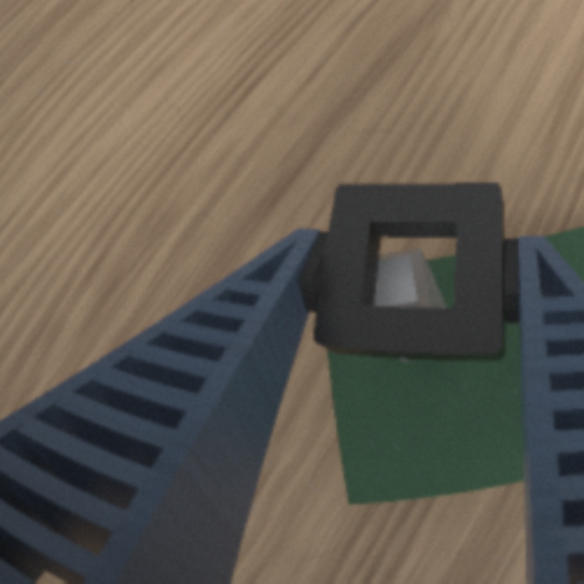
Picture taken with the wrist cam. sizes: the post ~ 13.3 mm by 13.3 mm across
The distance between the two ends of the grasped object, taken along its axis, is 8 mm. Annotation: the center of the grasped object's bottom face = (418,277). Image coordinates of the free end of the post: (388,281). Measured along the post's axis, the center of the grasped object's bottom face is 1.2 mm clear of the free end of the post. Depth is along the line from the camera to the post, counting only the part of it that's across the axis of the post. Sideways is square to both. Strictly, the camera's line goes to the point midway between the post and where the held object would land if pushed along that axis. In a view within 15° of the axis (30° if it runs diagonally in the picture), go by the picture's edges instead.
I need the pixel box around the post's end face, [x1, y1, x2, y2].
[361, 254, 417, 308]

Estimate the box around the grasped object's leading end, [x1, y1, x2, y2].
[327, 199, 505, 361]

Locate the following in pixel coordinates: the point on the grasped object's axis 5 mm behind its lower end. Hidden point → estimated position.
(412,268)

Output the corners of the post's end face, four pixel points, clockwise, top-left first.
(361,262), (410,254), (417,301), (366,308)

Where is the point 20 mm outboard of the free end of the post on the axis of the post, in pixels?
(362,240)

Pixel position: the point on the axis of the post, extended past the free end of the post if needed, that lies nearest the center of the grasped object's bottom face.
(387,279)

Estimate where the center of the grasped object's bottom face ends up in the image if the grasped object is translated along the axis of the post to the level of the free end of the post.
(419,279)

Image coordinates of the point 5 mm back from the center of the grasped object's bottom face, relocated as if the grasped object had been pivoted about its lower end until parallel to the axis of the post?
(414,267)

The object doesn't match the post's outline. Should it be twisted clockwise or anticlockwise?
anticlockwise

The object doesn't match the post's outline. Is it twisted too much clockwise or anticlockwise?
clockwise

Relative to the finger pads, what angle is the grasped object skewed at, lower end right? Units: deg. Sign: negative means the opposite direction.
4

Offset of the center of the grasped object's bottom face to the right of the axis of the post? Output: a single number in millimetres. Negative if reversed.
5
